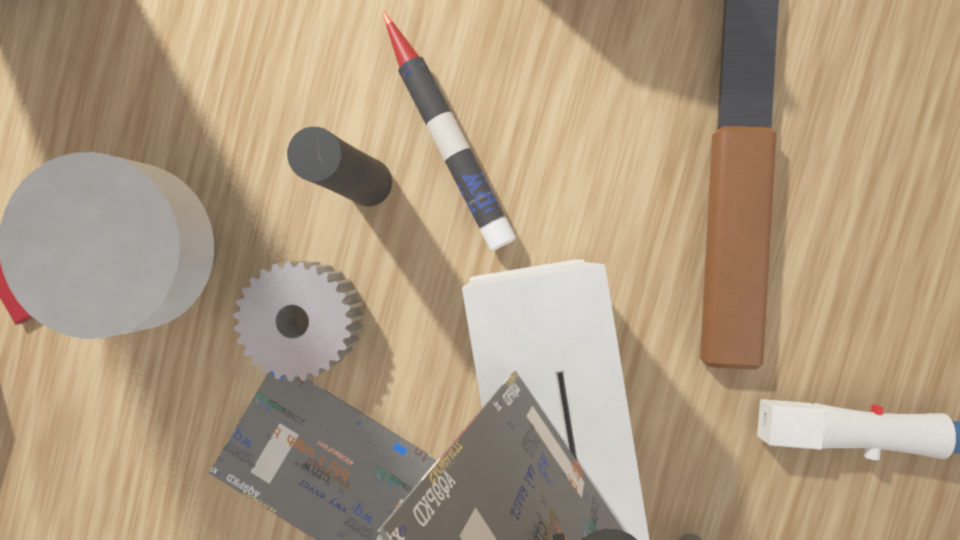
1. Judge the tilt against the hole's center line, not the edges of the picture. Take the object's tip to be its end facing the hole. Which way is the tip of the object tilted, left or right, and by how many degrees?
Right, 12 degrees

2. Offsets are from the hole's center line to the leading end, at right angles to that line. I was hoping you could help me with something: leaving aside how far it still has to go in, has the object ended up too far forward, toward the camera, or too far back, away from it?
forward

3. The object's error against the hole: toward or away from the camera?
Toward

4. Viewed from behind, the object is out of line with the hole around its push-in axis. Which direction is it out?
Counterclockwise

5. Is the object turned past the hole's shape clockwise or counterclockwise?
counterclockwise

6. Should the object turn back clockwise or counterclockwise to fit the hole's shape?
clockwise
